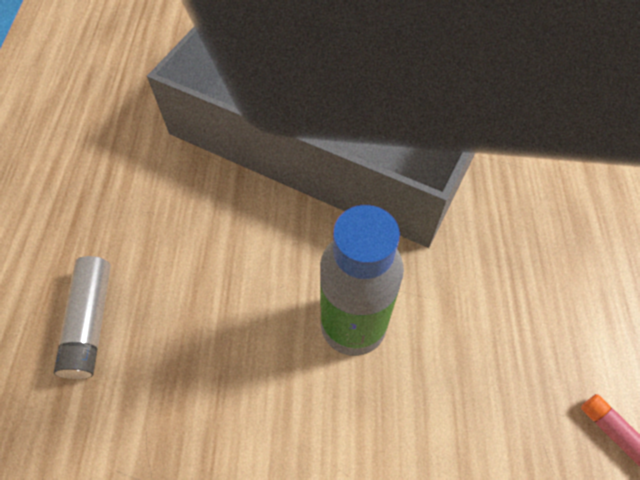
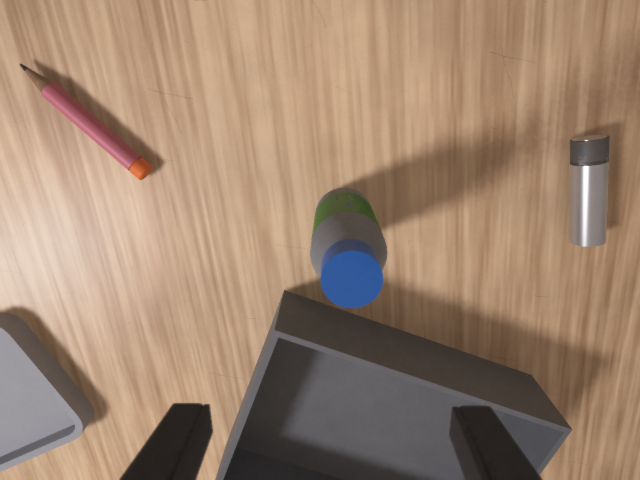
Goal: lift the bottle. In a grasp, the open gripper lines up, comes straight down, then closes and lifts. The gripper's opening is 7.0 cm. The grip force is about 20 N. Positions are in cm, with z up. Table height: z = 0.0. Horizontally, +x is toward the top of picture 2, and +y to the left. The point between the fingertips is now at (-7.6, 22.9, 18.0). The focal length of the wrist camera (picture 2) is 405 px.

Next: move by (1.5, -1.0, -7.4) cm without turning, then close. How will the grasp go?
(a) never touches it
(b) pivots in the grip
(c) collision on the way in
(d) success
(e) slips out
d

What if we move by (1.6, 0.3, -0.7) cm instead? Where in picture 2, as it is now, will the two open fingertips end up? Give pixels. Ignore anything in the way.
(204, 357) and (439, 359)

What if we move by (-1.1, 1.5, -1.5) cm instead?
(182, 410) and (388, 412)

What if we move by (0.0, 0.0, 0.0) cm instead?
(212, 417) and (450, 420)

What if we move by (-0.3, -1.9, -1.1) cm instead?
(281, 400) and (499, 402)
